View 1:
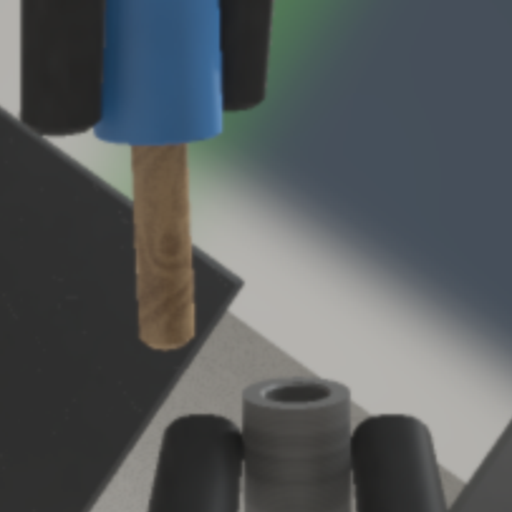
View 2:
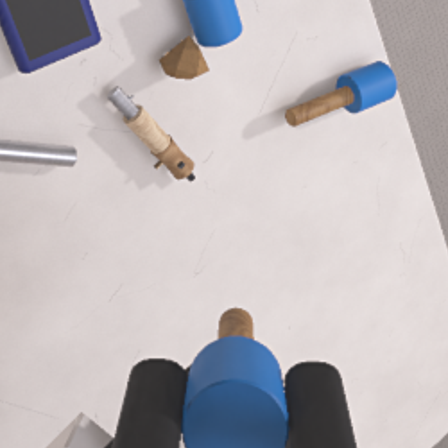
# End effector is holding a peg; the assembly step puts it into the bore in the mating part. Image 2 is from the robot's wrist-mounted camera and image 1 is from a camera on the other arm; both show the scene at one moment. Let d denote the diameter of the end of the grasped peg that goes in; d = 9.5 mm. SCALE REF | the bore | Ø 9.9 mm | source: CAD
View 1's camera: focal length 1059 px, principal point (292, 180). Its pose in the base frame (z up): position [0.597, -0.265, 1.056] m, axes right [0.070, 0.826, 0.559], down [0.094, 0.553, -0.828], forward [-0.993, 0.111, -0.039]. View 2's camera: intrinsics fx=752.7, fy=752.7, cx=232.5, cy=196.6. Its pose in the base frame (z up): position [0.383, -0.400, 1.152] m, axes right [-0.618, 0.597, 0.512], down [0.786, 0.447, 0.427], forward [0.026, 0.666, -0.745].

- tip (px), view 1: (167, 342)
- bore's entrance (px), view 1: (296, 392)
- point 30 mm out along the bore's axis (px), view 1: (293, 198)
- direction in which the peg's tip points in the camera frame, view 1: [0.01, 0.98, 0.22]
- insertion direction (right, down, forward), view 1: [0.01, 1.00, 0.10]
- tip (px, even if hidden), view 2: (235, 322)
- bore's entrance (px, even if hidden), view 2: (239, 430)
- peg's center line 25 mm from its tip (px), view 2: (235, 358)
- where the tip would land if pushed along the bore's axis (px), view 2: (235, 320)
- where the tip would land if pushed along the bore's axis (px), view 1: (168, 355)
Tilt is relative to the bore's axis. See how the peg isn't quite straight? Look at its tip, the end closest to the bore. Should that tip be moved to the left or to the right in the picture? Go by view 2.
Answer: Left
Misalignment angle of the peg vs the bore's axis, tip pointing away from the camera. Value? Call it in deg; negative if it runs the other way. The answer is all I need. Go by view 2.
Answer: -4
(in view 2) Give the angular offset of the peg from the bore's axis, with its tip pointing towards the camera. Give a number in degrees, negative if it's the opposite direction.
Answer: +4
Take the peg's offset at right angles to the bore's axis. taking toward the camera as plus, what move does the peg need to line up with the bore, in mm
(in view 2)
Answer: -31 mm
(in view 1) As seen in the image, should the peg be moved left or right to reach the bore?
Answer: Right
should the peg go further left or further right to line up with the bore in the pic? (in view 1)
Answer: further right
